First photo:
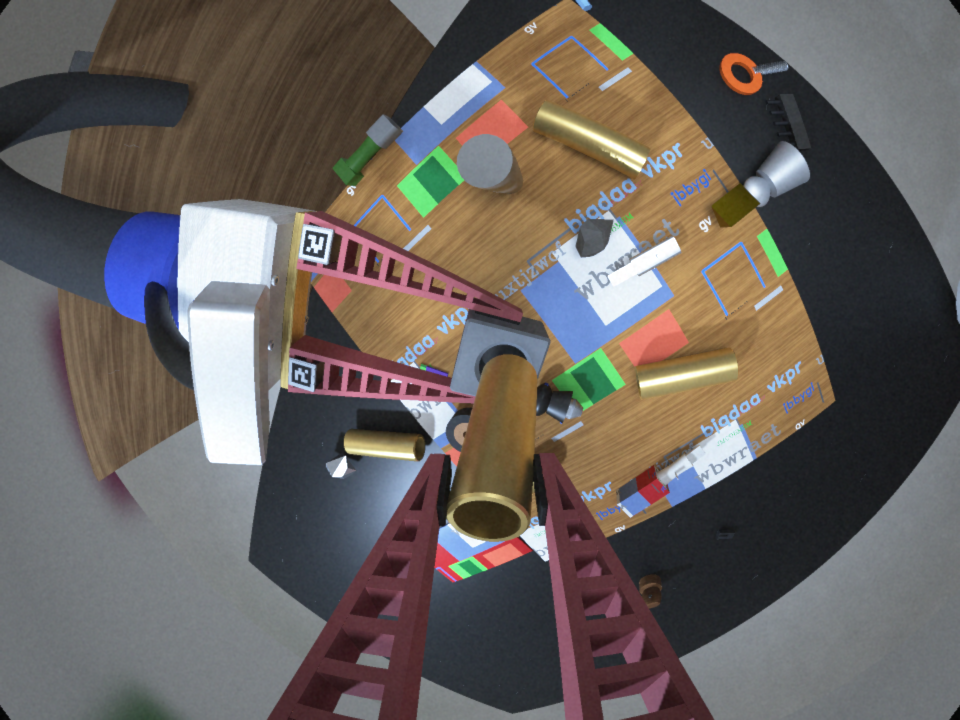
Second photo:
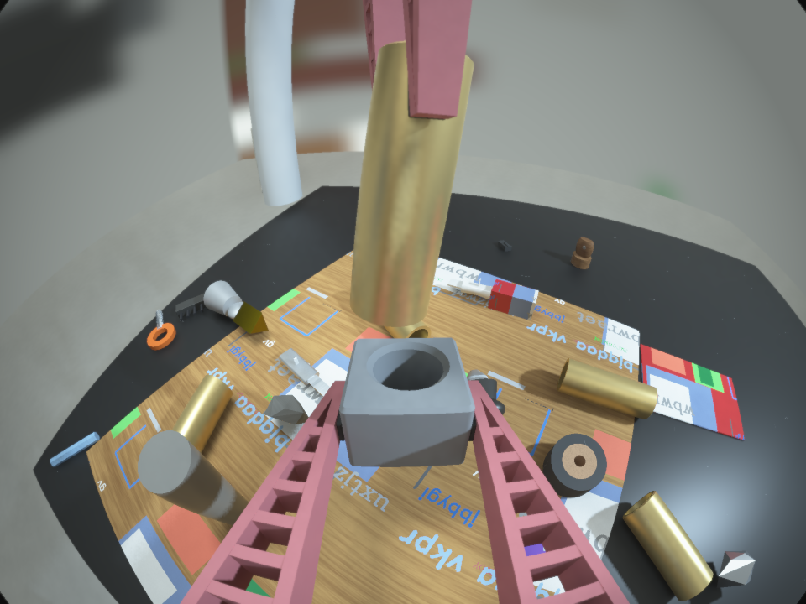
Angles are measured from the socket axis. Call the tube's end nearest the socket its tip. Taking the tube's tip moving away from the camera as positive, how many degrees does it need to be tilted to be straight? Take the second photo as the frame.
-5°
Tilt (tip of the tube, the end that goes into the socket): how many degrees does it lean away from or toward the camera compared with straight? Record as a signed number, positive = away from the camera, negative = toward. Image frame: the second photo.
5°
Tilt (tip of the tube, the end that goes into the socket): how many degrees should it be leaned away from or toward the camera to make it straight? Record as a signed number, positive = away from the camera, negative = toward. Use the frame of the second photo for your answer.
-5°
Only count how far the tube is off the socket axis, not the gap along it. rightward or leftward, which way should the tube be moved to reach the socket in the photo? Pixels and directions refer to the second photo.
rightward
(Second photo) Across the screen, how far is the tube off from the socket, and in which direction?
5.9 mm to the left
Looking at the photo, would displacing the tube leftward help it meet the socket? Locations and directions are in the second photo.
No
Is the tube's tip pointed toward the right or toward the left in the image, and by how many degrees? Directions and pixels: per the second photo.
Toward the left, 8°
